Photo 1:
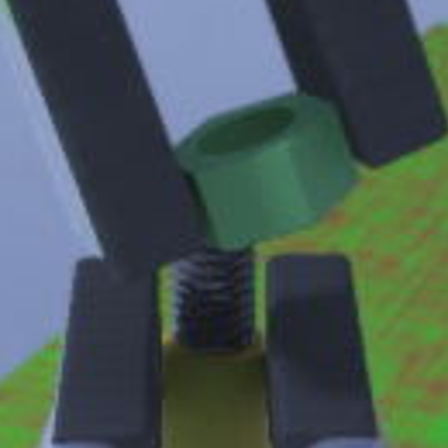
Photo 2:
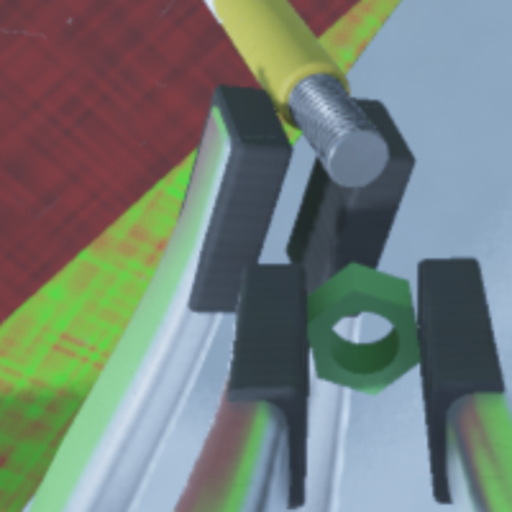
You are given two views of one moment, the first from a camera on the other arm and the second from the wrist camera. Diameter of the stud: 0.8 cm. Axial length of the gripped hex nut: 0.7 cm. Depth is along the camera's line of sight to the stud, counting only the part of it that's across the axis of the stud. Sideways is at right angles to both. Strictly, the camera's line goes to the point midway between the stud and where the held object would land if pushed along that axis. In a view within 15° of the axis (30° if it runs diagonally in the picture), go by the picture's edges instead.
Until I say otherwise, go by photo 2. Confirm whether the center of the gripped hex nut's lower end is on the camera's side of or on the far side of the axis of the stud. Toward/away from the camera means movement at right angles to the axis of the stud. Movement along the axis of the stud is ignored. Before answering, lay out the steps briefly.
Photo 2: leading end at [362, 313], stud at [358, 159]
Photo 1: leading end at [274, 208], stud at [212, 159]
Let g be the gap along the axis, d the offset away from photo 2's camera, and s the offset to the right in photo 2
s ≈ -9.7 mm
In photo 2 it looks 15.7 mm out along the axis: 0.57 g + 0.82 d + 0.04 s = 15.7
In photo 1 it looks -3.8 mm out along the axis: 0.94 g - 0.24 d + 0.22 s = -3.8
Solving: g = 2.7 mm, d = 17.7 mm
=> far side

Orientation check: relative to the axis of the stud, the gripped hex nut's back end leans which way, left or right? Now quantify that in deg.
14° left

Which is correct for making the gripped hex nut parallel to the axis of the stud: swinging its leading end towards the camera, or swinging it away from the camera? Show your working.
Leading end at [362, 313]
10 mm back along its center line: [364, 358]
If it were straight, that would be at [391, 361]
The difference has a component of 14.3 px towards the camera
At about 6.49 px/mm, that's 14.3 / 6.49 = 2.2 mm
Its back end leans asin(2.2 / 10) = 13° that way, so its leading end points away from the camera
=> towards
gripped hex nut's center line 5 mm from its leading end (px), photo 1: [254, 151]
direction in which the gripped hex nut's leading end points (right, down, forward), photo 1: [0.33, 0.93, 0.16]
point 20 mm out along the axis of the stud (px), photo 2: [421, 247]
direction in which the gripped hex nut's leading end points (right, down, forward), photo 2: [0.00, -0.30, 0.95]
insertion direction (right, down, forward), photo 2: [-0.32, -0.36, 0.88]
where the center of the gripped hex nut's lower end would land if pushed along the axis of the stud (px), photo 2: [355, 300]
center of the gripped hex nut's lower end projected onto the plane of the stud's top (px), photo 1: [274, 241]

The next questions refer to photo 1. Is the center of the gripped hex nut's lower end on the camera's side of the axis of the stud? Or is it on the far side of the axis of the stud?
camera's side
